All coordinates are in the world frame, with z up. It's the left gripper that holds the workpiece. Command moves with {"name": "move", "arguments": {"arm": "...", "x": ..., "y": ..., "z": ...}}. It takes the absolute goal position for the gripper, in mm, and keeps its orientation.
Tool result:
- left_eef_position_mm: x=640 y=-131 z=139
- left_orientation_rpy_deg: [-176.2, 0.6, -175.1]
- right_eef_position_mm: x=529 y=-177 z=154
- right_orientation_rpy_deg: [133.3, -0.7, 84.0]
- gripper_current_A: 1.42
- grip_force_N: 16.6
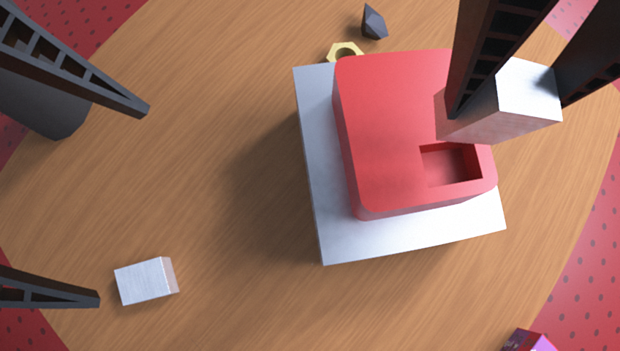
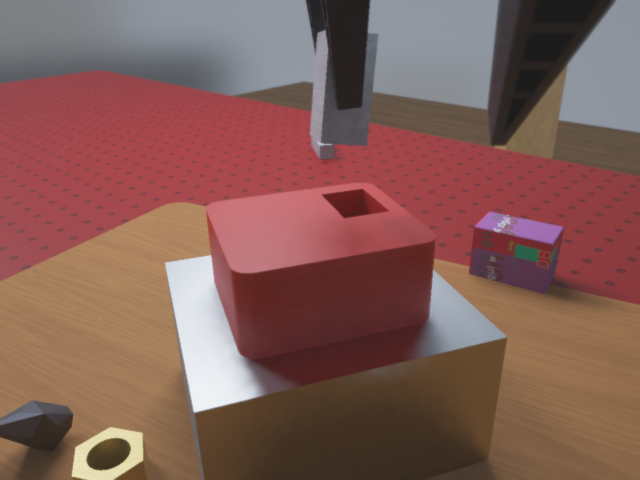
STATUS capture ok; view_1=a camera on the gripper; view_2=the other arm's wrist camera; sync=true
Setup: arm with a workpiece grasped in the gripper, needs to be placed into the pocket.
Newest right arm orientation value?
[133.3, -0.7, 84.0]

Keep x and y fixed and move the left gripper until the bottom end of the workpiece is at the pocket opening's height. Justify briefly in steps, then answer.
Now at x=640 y=-131 z=139
Move by x=0 y=0 z=-28
x: 640 + 0 = 640
y: -131 + 0 = -131
z: 139 - 28 = 111
Answer: {"name": "move", "arguments": {"arm": "left", "x": 640, "y": -131, "z": 111}}

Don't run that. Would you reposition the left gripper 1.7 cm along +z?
{"name": "move", "arguments": {"arm": "left", "x": 640, "y": -131, "z": 156}}
